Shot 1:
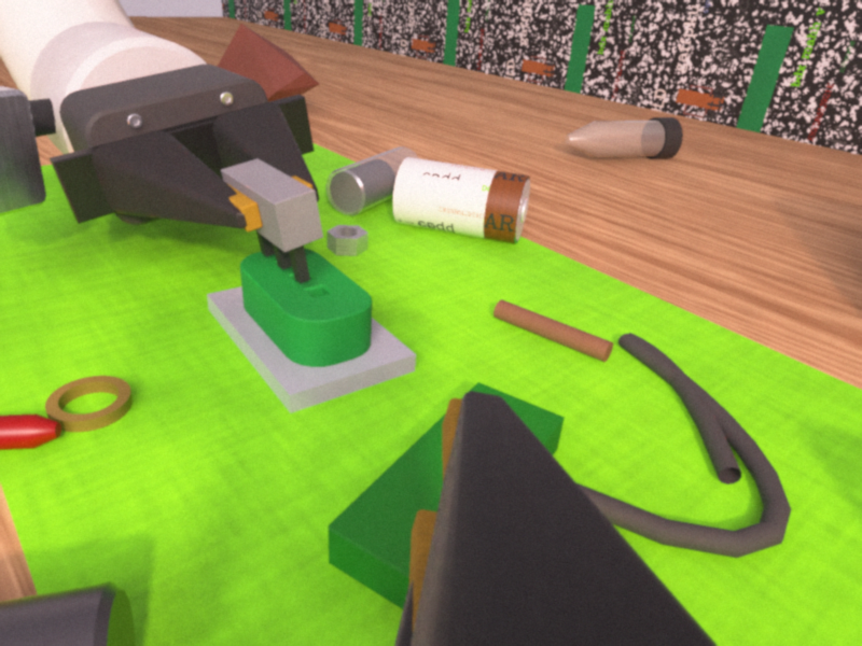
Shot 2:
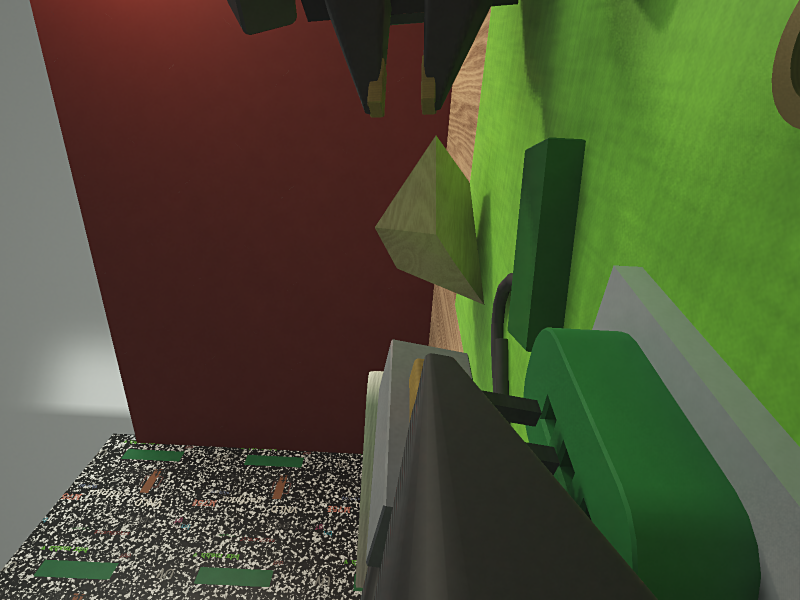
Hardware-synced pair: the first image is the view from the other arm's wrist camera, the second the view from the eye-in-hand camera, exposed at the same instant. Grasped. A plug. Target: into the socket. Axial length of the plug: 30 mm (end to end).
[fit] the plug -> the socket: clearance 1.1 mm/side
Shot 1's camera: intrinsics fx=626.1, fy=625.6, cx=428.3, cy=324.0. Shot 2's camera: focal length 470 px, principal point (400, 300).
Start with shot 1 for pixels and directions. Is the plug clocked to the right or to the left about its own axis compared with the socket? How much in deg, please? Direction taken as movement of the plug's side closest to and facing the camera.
3° right

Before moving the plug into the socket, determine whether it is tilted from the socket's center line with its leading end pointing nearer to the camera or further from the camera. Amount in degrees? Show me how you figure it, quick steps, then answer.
If it were straight, the plug would be seen about 65° from end-on
It's seen about 62° from end-on
Its tail end leans 65 - 62 = 3° nearer to the camera, so its leading end points further from the camera
Answer: 3° further

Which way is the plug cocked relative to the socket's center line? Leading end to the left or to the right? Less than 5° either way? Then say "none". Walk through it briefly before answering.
Leading end at (285, 266)
30 mm back along its center line: (265, 180)
If it were straight, that would be at (280, 176)
The difference has a component of 14.9 px to the left
At about 3.38 px/mm, that's 14.9 / 3.38 = 4.4 mm
Its tail end leans asin(4.4 / 30) = 8° that way, so its leading end points to the right
Answer: Right
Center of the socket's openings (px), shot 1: (302, 276)
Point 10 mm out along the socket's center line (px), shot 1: (301, 248)
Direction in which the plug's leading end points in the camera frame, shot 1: [0.06, 0.81, 0.58]
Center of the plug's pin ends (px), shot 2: (553, 462)
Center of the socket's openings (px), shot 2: (564, 468)
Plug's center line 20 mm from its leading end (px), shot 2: (440, 443)
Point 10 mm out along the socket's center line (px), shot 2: (509, 466)
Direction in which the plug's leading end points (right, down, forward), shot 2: [0.98, 0.19, 0.09]
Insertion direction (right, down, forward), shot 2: [1.00, 0.05, 0.01]
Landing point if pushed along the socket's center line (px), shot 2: (574, 463)
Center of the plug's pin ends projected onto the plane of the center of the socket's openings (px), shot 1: (285, 276)

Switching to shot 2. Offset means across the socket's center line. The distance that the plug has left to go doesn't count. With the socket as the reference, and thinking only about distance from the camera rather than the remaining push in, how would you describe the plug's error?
Closer to the camera than the target
